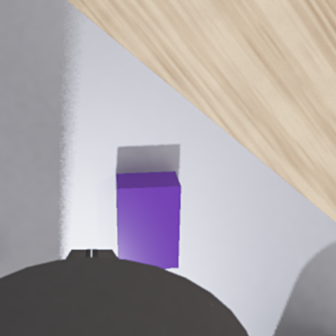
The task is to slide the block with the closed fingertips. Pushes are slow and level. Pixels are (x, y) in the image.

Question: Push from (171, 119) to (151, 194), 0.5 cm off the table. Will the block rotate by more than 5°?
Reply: No
